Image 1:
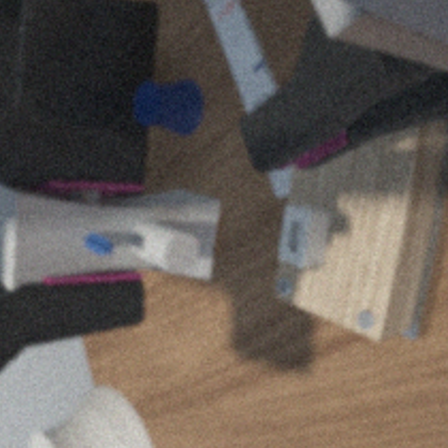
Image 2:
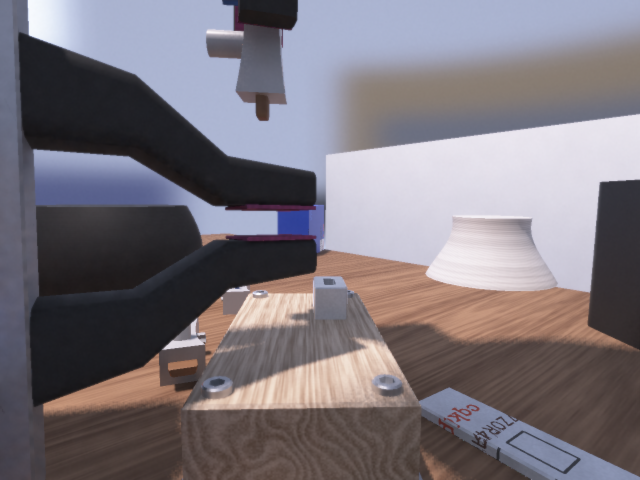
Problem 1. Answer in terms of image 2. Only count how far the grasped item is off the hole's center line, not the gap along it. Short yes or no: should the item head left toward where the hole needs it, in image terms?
No

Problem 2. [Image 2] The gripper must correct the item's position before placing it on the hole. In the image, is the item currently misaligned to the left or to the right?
To the left

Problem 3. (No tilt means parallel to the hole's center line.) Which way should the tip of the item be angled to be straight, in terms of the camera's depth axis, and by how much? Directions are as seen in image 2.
Toward the camera, 3°

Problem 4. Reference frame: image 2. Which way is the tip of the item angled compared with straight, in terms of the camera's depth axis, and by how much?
Away from the camera, 3°

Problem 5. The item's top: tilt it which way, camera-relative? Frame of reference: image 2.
Away from the camera.

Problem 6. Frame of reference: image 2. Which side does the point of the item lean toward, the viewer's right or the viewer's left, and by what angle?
The viewer's left, 2°

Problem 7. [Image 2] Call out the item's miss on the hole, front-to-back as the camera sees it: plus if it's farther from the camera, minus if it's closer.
-8 mm

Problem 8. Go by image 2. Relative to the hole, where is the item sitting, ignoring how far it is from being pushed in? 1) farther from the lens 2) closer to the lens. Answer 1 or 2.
2
